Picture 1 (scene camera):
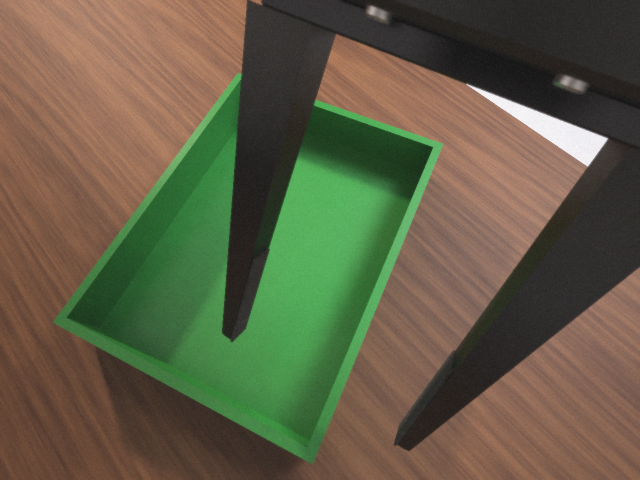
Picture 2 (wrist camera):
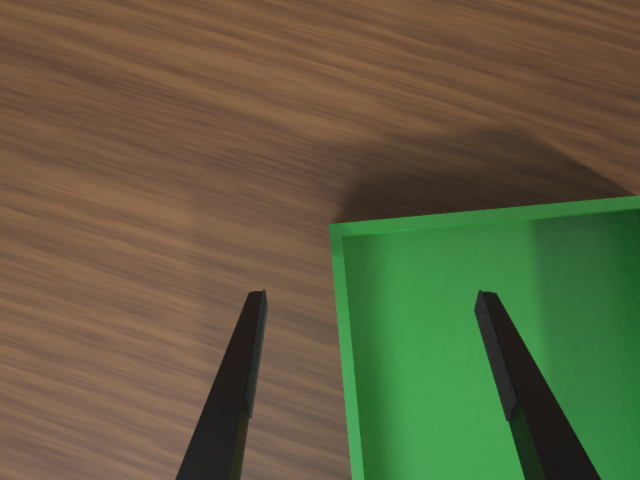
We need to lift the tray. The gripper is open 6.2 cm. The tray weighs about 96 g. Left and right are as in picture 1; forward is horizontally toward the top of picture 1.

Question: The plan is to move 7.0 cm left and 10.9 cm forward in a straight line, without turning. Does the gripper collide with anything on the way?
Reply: No
